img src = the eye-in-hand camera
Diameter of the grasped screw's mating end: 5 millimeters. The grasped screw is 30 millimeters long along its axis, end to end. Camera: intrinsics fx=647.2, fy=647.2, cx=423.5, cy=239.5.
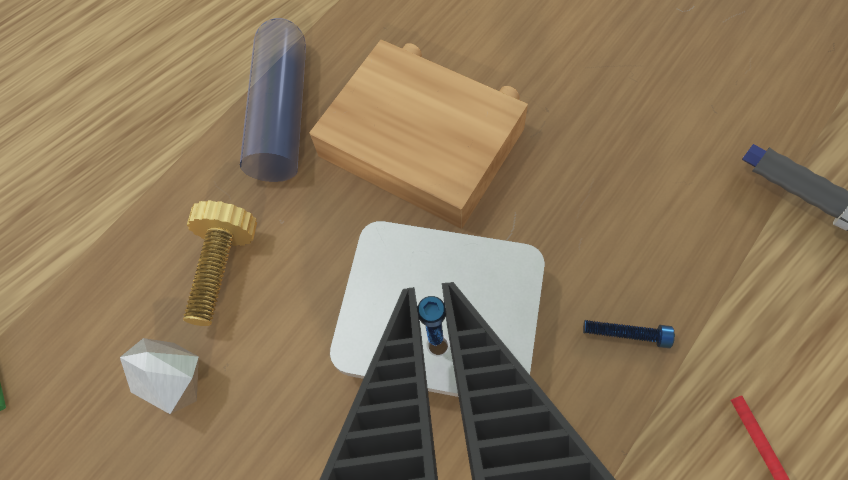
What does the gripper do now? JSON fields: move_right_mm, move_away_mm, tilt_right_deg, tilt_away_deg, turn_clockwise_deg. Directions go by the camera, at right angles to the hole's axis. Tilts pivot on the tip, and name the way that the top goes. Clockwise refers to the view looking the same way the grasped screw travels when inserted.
{"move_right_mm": 0.5, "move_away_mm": 0.2, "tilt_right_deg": 0, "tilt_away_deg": 0, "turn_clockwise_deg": 0}

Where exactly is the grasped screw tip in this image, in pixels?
[435, 337]

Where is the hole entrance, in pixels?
[438, 344]

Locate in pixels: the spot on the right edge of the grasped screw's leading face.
[443, 336]

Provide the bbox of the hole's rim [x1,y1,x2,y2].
[428, 335, 447, 354]

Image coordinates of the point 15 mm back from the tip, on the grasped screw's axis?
[433, 324]

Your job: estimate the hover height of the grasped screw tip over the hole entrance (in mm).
9

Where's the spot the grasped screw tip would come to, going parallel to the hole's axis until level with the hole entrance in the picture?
[436, 345]

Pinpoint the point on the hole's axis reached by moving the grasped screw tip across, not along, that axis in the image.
[437, 337]
